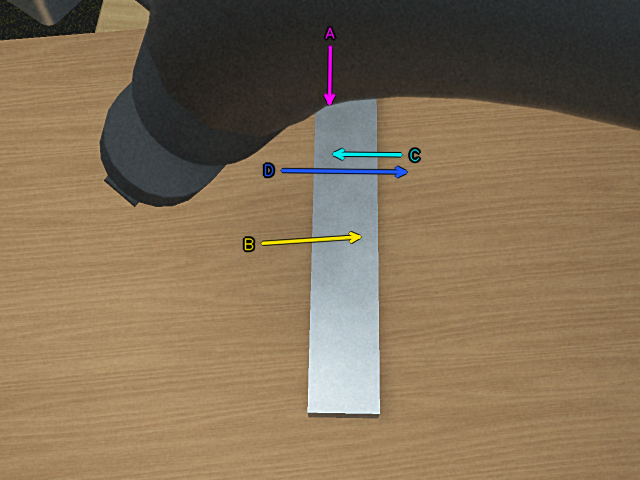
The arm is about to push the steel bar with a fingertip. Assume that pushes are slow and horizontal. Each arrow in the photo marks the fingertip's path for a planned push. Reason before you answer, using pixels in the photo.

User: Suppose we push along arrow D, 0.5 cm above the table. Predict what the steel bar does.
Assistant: Center of mass: [344, 230]
Path: [282, 170] to [405, 172]
Looking along the push, its line passes 4.8 cm left of the center of mass.
Pushing on the left turns it clockwise.
Answer: It slides, and turns clockwise by about 30° (seen from above).
